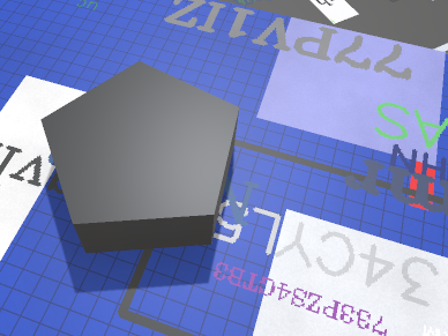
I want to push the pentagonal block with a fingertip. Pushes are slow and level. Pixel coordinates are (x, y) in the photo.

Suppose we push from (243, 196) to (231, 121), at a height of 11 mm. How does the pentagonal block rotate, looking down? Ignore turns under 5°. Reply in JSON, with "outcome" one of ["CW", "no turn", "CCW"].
{"outcome": "CCW"}
